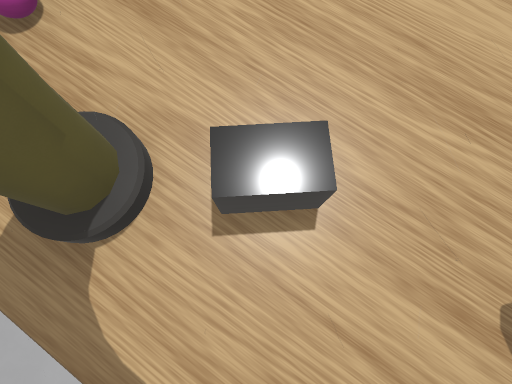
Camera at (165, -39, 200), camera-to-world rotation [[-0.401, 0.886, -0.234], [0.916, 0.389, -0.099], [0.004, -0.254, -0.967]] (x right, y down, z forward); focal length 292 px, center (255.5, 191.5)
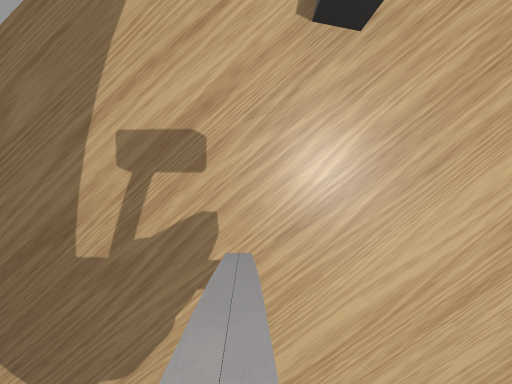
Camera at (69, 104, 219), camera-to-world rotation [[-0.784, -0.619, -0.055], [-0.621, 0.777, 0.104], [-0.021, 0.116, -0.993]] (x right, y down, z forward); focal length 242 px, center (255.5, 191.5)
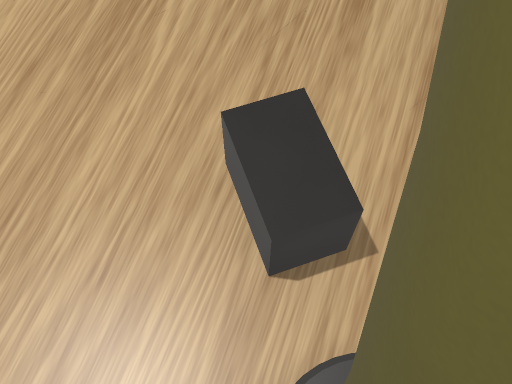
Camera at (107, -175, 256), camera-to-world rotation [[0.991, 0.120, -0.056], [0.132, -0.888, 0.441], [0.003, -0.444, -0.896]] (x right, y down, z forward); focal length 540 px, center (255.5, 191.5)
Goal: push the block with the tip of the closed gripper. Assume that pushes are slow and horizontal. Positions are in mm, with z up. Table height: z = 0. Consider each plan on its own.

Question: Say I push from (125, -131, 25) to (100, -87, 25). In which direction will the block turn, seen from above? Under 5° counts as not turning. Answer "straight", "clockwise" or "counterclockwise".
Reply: clockwise

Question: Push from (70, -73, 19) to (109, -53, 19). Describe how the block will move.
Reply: It slides along with almost no turn.

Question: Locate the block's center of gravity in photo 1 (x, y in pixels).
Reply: (269, 171)

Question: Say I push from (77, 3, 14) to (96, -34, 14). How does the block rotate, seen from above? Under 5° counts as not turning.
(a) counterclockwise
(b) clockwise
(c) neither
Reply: c
